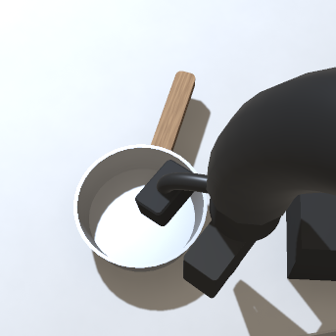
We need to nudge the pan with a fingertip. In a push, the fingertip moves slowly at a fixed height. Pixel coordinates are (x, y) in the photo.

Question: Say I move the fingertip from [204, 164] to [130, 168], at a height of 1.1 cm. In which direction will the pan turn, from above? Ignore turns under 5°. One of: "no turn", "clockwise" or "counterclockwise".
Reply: counterclockwise
